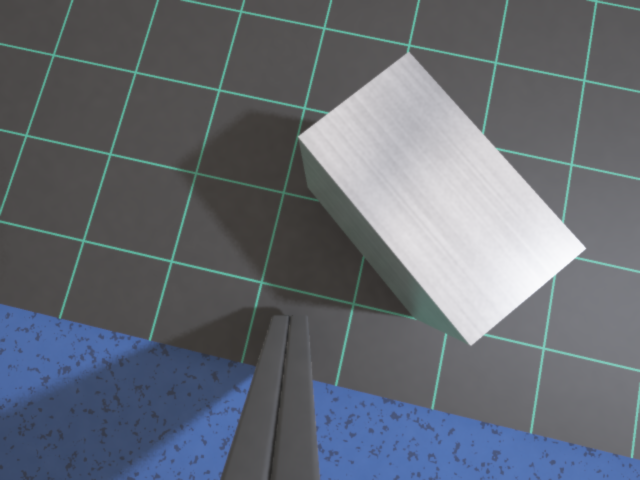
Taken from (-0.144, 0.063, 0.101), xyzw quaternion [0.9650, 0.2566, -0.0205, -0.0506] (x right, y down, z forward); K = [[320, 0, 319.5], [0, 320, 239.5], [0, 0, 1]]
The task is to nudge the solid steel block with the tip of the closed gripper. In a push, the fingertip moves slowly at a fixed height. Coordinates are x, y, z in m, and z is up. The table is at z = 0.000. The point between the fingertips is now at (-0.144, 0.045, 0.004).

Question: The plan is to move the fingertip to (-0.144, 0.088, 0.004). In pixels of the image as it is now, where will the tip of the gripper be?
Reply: (362, 204)

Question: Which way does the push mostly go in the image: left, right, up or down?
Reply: up

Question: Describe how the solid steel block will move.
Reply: It slides, and turns clockwise by about 30° (seen from above).
